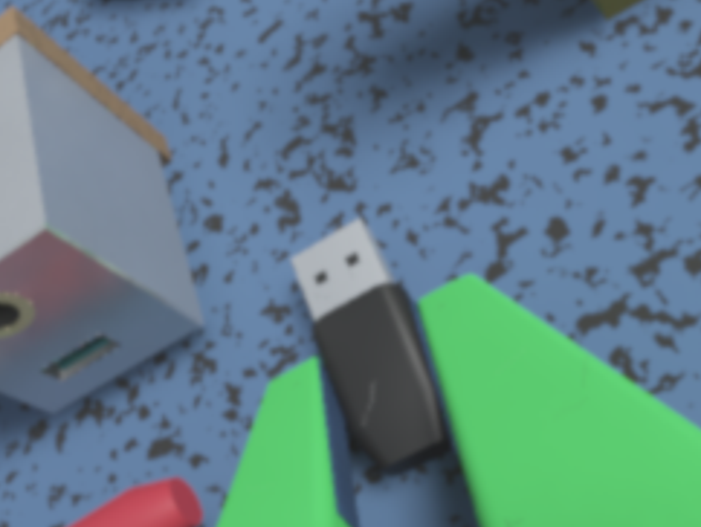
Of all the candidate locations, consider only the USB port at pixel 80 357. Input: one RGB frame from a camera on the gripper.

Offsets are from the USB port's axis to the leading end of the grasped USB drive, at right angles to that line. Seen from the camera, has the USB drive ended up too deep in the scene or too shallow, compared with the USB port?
Too shallow

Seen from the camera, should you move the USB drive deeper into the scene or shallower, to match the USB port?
Deeper

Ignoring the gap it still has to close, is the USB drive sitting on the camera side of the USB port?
Yes

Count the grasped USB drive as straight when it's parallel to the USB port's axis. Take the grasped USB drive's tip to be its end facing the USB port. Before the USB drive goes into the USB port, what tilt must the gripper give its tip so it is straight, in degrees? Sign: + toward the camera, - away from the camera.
-3°

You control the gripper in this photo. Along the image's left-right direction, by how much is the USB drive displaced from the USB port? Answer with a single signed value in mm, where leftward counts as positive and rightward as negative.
-42 mm
